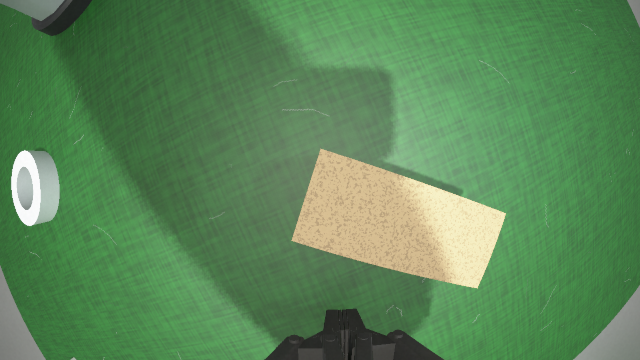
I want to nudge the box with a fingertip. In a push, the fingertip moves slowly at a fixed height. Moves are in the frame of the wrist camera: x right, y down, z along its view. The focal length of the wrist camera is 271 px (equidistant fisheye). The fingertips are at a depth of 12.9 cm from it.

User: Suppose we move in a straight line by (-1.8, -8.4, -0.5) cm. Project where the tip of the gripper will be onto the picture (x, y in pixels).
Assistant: (306, 168)

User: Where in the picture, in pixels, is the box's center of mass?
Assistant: (395, 216)

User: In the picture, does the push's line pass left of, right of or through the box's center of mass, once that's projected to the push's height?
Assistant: Left of it

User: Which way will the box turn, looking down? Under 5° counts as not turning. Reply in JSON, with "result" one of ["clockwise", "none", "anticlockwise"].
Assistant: {"result": "clockwise"}

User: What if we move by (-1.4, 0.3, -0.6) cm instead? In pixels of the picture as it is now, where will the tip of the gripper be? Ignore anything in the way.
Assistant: (314, 337)

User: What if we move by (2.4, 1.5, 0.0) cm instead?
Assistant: (382, 345)
